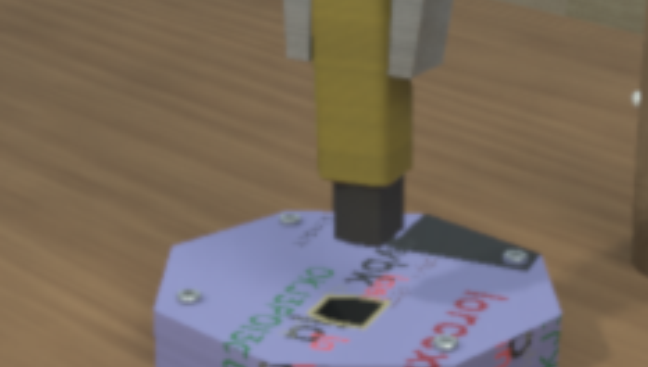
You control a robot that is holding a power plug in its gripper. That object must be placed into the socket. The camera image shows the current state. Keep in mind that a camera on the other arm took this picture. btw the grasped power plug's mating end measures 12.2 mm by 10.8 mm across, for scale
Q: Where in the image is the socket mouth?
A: (347,309)
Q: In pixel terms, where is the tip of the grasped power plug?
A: (368,235)
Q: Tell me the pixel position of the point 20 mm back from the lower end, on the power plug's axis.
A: (365,138)
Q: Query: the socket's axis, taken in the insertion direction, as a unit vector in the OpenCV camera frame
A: [-0.07, 0.91, 0.40]
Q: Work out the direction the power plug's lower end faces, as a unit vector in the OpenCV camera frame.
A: [-0.02, 0.92, 0.39]
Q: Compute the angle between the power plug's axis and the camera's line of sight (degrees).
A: 69.9 degrees
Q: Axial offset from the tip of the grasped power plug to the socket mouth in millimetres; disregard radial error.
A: 17 mm
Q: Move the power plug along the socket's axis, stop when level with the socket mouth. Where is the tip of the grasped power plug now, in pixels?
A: (366,312)
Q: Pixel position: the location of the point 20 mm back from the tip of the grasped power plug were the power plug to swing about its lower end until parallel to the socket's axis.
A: (370,139)
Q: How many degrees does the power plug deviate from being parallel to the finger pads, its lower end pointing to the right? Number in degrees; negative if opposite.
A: 3.6
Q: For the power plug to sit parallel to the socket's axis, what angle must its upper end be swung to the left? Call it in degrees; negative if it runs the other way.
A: -2.7
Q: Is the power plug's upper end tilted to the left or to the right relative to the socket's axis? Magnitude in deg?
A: left, 2.7 degrees
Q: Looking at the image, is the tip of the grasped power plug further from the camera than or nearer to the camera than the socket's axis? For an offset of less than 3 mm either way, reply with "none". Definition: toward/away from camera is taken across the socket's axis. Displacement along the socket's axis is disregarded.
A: none
